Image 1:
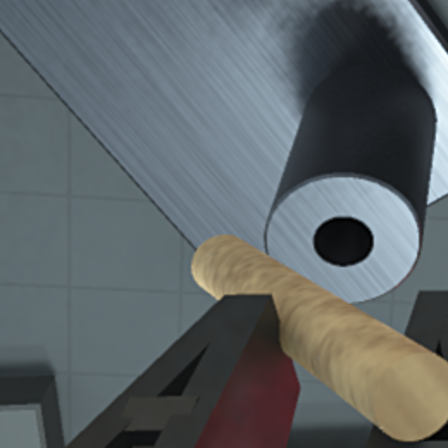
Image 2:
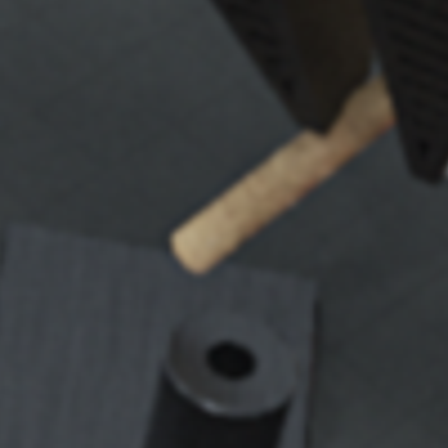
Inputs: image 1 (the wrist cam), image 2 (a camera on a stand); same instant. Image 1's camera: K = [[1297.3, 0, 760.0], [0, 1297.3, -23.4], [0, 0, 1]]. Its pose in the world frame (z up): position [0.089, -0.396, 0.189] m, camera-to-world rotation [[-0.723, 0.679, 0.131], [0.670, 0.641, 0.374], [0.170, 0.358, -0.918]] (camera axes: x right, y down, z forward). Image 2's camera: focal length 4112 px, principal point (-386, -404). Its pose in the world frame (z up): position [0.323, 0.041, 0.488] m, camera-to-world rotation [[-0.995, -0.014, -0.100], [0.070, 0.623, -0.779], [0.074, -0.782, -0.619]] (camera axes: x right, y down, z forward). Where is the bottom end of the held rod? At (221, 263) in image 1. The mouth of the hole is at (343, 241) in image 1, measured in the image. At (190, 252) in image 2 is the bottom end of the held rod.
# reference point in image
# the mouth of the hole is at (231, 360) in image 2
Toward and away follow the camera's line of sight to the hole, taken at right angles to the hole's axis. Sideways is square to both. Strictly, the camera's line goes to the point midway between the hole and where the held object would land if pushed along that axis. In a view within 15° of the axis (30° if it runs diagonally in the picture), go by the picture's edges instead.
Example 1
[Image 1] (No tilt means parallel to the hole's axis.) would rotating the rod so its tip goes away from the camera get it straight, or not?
no

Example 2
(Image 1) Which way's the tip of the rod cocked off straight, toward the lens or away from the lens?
Away

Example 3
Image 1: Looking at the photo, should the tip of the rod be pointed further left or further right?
It should be pointed further right.

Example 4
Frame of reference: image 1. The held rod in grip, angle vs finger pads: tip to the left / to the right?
Left
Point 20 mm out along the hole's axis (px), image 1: (321, 337)
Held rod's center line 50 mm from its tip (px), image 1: (358, 357)
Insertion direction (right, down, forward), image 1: [-0.17, -0.36, 0.92]
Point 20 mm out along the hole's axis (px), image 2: (254, 266)
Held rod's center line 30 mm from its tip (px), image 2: (333, 140)
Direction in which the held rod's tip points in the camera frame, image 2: [-0.60, 0.61, 0.52]
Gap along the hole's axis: 10.2 mm
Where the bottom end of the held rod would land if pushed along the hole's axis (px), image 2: (179, 299)
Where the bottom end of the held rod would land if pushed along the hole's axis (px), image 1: (239, 217)

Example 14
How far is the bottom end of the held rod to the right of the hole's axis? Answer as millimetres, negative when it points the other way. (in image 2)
-9.3

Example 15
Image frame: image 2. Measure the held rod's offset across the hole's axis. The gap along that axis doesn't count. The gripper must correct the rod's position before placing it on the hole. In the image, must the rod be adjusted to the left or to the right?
To the right
